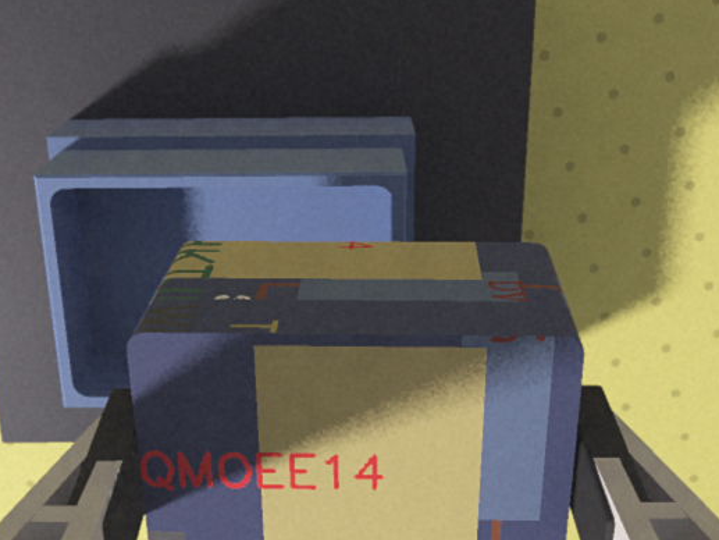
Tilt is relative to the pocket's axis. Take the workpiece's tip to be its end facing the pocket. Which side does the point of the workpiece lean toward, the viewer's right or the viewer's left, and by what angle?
The viewer's right, 2°
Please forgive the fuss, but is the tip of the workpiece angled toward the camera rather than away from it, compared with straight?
Yes
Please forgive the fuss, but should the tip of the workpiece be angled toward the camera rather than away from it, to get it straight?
No
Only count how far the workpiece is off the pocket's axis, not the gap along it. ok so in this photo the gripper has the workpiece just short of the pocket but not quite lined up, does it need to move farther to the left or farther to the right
farther to the left
